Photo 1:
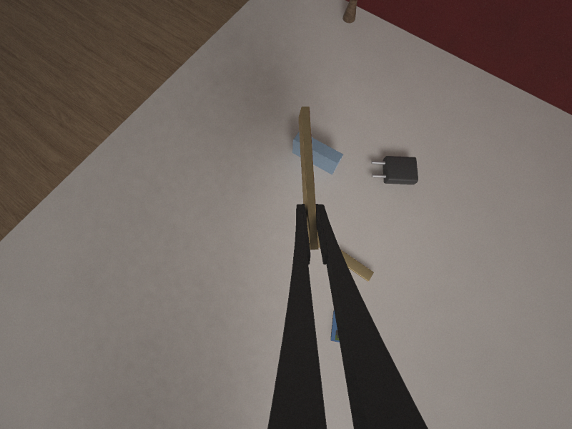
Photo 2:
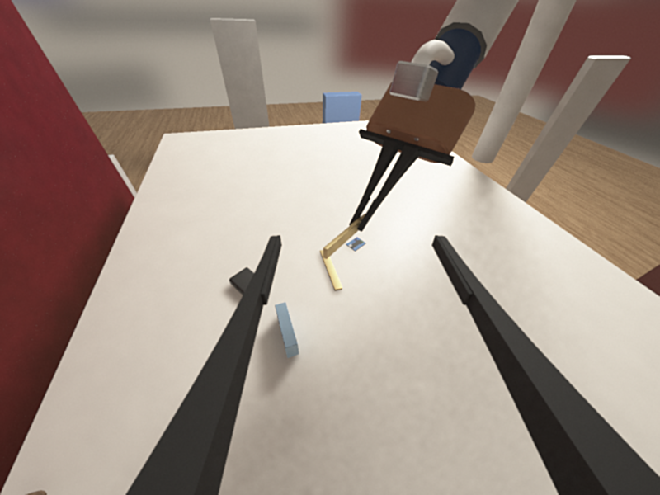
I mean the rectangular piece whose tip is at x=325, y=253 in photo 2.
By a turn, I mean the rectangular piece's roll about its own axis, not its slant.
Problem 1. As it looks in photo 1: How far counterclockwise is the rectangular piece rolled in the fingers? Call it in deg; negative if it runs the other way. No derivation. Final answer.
-6.1
